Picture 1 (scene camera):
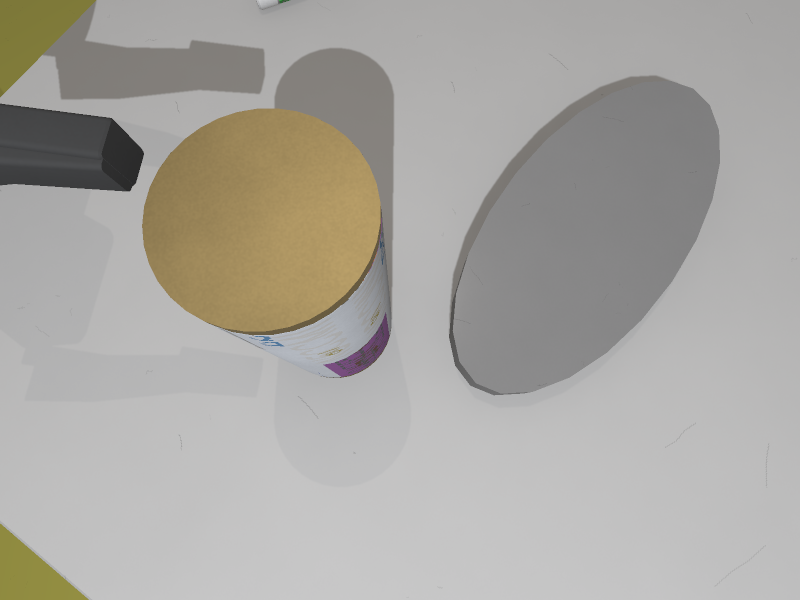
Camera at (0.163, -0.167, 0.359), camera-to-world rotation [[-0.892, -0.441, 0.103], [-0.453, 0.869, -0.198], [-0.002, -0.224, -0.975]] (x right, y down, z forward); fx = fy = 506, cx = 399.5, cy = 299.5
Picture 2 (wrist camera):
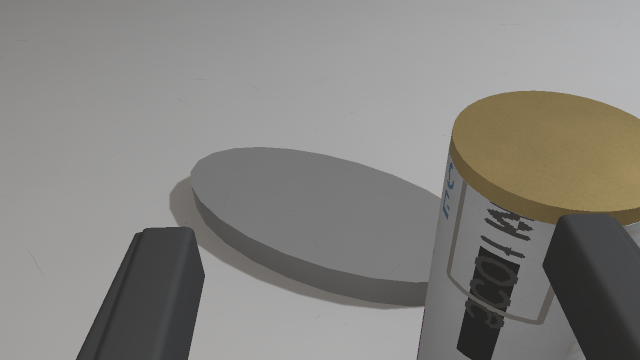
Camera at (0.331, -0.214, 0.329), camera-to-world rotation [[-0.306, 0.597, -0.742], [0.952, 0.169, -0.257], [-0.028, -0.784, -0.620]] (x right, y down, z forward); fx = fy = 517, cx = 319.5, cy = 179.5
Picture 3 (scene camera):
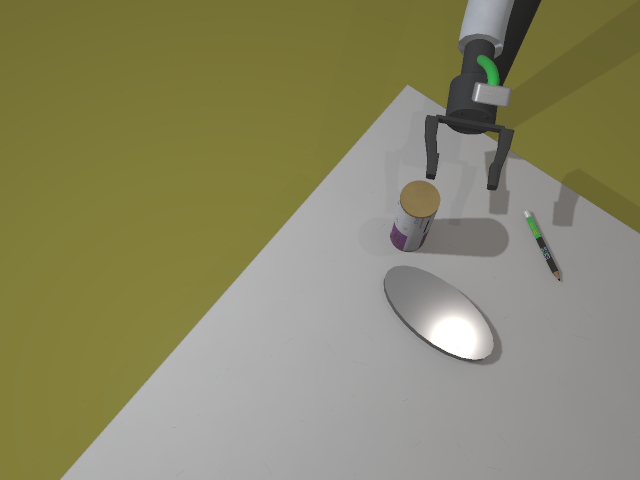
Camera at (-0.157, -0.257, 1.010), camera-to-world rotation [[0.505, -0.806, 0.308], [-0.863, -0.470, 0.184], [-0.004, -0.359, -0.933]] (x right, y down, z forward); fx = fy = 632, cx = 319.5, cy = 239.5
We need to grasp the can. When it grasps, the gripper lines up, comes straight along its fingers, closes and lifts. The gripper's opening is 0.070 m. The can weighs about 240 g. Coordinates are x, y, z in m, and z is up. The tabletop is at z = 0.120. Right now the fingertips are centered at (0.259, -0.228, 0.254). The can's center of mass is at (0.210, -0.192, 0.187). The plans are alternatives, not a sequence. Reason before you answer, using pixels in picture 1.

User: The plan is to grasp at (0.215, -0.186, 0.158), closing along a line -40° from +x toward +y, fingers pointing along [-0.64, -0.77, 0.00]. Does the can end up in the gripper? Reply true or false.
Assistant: Open fingertips: (279, 236) and (341, 392)
Their height above the table: 0.038 m
Way in: clear.
The fingers overlap it by 0.020 m from their tips.
Width at the pads: 0.050 m
Once gripped, the pads press on it about 15° from head-on.
Weight: about 240 g
Center of mass: (312, 288)
The pads can hold that.
Answer: true

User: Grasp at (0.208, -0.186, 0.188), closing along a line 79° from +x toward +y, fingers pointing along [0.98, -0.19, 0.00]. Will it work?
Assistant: Open fingertips: (242, 386) and (372, 229)
Their height above the table: 0.068 m
Way in: clear.
The fingers overlap it by 0.023 m from their tips.
Width at the pads: 0.051 m
Once gripped, the pads press on it about 10° from head-on.
Weight: about 240 g
Center of mass: (312, 288)
The pads can hold that.
Answer: Yes.
